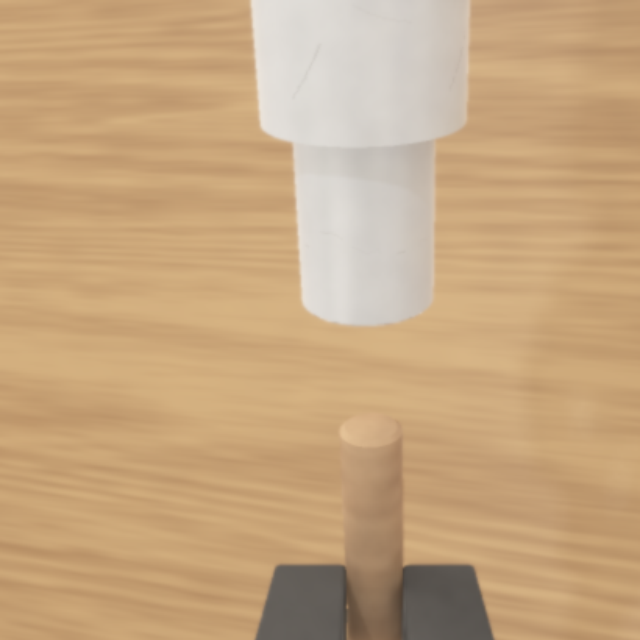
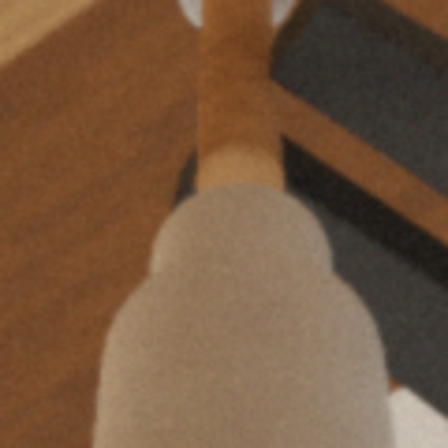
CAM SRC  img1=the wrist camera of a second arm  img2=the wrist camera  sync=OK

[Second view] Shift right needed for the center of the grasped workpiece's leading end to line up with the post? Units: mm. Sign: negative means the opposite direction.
0

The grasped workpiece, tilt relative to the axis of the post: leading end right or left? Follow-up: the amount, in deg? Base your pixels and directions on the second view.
0°

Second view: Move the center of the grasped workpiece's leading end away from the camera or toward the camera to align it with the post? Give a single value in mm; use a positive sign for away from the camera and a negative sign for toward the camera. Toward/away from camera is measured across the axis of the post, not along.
0
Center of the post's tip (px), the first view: (371, 426)
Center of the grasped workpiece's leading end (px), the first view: (367, 300)
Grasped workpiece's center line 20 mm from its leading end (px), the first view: (362, 74)
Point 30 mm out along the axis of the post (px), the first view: (363, 118)
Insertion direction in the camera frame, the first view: [0.02, 0.86, 0.50]
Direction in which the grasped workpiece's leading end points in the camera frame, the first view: [0.02, 0.86, 0.50]
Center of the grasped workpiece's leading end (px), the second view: (241, 264)
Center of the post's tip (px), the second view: (240, 187)
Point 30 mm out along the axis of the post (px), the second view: (243, 375)
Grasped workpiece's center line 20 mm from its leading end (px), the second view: (243, 401)
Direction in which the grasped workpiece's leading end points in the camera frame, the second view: [0.00, -0.42, 0.91]
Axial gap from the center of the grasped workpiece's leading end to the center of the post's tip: 14 mm
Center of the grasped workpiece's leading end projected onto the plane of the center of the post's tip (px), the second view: (240, 187)
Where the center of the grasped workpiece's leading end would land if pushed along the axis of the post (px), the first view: (371, 426)

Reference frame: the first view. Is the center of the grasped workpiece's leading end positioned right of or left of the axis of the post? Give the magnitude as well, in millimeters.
0 mm

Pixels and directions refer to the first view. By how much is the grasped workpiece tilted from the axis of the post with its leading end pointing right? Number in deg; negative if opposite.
0

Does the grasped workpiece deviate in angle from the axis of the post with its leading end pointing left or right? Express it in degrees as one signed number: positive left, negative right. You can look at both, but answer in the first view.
0
